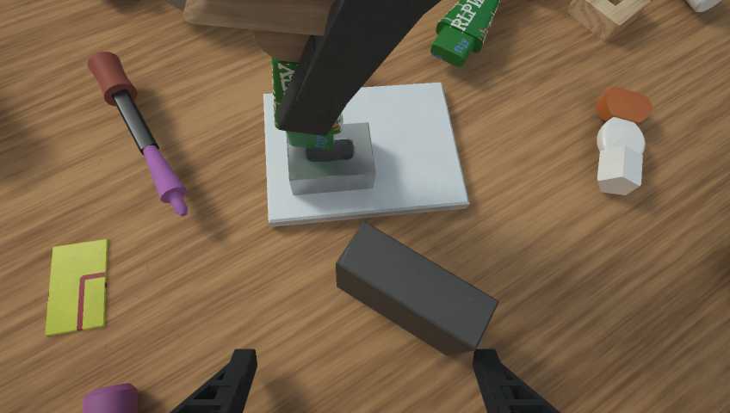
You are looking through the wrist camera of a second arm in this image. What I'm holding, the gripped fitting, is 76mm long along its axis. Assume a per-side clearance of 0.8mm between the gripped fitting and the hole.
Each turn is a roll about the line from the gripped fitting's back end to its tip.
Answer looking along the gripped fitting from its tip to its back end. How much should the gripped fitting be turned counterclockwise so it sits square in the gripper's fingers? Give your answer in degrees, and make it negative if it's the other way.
-11
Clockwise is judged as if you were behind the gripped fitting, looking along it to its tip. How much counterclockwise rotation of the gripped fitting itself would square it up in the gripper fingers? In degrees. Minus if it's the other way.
11
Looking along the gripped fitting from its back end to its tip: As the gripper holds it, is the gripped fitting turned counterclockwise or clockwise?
clockwise
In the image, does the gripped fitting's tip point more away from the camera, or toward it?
away
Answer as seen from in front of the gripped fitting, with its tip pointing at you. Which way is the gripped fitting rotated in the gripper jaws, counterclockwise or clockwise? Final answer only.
counterclockwise
